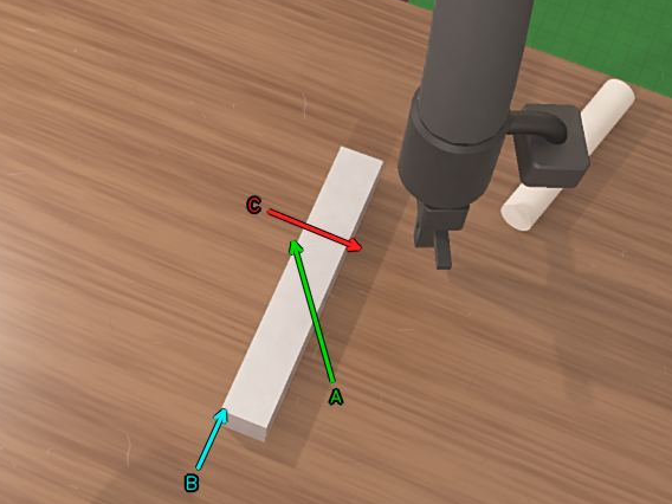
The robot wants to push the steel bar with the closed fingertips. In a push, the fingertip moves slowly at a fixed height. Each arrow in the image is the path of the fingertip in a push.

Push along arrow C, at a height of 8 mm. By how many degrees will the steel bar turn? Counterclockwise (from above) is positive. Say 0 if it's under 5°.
-23
